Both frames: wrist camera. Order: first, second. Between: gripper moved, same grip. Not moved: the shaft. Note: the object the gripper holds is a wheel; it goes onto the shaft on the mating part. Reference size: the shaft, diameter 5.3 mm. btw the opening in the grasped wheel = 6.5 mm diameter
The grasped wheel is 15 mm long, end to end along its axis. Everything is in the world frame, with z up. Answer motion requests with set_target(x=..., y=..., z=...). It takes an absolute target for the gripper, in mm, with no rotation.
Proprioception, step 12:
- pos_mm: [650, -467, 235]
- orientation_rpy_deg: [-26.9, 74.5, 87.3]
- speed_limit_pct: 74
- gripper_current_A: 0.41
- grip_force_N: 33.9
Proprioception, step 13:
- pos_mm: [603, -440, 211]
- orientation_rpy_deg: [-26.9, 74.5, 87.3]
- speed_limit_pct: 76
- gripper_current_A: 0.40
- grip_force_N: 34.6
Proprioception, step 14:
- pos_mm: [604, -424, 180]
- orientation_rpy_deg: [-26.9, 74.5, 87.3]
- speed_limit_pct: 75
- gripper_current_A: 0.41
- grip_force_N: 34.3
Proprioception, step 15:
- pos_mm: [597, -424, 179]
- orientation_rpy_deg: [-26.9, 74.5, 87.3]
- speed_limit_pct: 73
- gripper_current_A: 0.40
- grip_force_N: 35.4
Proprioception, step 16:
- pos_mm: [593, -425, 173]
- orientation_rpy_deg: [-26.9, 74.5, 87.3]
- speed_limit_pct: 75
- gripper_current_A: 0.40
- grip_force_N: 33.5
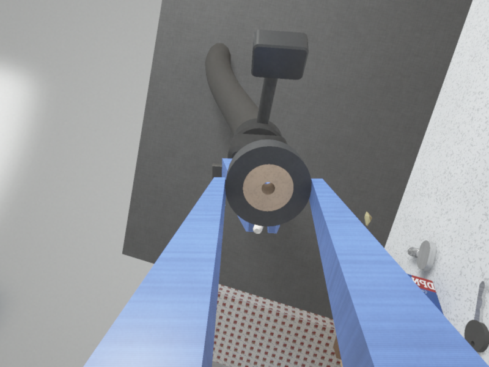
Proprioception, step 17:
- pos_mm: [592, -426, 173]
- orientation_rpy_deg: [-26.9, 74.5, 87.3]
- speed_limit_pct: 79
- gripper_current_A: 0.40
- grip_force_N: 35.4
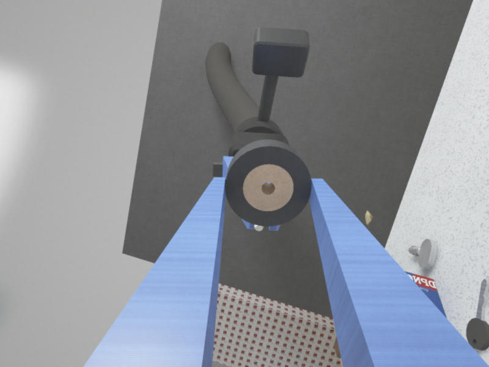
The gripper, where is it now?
[592, -426, 173]
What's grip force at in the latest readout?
35.4 N
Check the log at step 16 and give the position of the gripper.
[593, -425, 173]
